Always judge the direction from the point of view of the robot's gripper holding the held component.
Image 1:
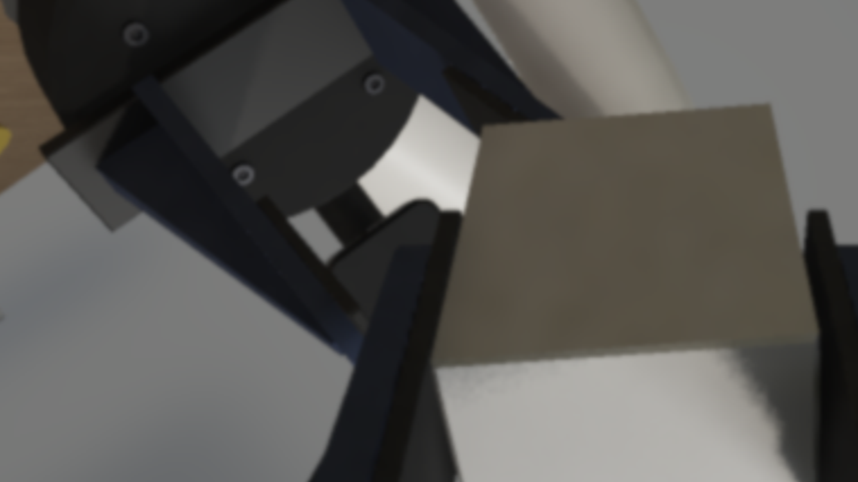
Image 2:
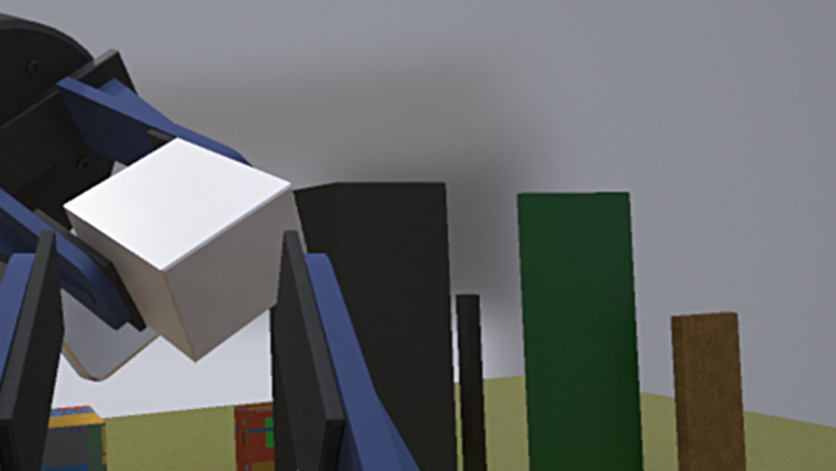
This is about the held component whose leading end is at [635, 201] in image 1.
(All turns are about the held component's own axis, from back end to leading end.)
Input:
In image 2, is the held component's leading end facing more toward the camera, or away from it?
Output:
Toward
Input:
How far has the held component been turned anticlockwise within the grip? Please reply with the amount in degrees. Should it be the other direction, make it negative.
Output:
5
